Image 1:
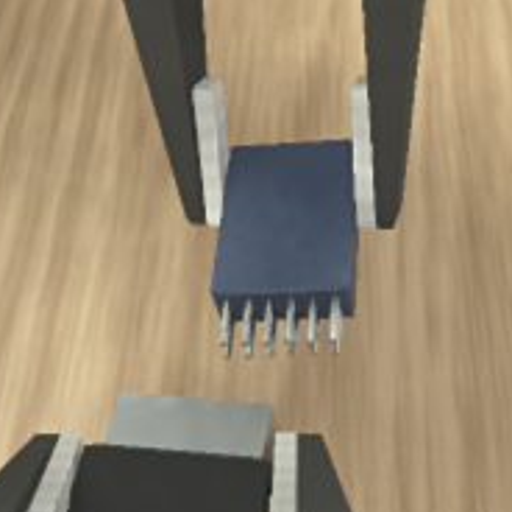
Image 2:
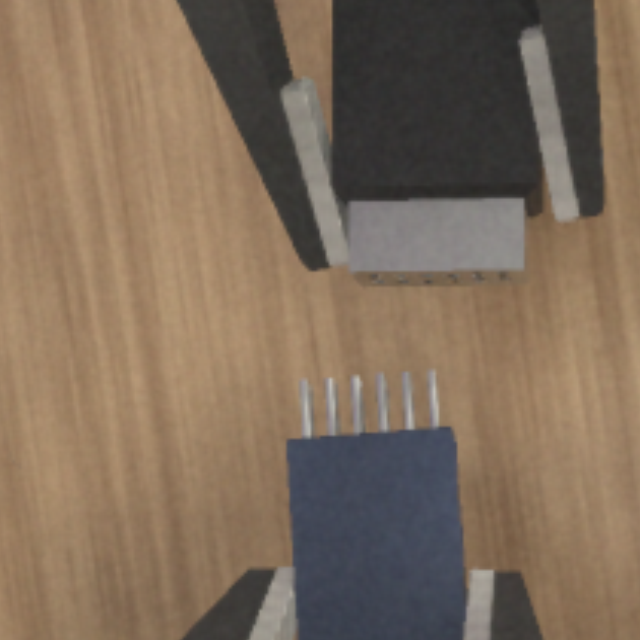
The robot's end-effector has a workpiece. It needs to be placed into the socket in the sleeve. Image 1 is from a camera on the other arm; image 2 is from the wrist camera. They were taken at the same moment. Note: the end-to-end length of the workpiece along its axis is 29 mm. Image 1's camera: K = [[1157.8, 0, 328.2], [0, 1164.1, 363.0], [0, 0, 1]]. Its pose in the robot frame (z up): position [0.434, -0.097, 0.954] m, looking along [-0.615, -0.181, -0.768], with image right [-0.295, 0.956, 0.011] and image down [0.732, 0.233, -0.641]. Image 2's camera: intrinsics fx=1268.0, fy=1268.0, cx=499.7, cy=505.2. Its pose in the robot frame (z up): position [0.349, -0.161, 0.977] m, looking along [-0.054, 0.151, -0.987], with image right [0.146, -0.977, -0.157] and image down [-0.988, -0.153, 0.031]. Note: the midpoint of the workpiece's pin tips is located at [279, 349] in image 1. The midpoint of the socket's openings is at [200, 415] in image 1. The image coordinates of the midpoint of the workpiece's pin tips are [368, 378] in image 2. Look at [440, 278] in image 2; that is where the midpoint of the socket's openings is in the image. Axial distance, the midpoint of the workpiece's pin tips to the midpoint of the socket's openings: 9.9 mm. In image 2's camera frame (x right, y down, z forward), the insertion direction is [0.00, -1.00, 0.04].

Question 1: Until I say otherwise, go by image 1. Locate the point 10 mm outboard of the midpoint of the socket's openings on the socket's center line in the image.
[218, 343]

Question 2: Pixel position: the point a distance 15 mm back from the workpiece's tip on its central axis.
[288, 246]

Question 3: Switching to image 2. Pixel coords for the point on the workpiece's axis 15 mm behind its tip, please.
[378, 527]

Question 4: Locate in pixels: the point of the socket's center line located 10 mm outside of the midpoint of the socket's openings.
[439, 378]

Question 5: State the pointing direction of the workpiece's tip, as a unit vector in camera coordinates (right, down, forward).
[-0.08, -0.99, 0.11]

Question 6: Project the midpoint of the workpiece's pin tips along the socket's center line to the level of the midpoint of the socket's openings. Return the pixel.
[369, 279]

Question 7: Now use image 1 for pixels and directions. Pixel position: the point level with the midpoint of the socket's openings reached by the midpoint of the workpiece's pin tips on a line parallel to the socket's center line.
[264, 421]

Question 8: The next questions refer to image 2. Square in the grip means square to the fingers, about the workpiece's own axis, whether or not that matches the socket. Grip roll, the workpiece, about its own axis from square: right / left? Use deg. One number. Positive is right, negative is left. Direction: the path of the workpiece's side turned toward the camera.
0

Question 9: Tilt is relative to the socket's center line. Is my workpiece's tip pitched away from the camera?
Yes.

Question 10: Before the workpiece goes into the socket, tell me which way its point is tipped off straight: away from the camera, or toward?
Away

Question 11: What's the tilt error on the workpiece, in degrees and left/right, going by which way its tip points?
4° left

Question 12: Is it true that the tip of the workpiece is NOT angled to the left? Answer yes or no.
no

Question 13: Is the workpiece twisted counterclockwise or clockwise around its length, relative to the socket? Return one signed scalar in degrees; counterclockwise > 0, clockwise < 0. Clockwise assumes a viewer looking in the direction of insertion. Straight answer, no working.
-4

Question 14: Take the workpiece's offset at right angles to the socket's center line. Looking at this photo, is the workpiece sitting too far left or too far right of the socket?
It's sitting too far left.

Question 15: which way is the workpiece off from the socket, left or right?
left

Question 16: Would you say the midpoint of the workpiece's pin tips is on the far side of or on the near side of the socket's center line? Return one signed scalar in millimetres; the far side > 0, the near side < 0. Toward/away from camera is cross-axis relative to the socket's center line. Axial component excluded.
1.3

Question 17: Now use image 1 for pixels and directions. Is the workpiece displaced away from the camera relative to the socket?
No

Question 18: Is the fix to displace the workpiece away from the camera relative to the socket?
Yes
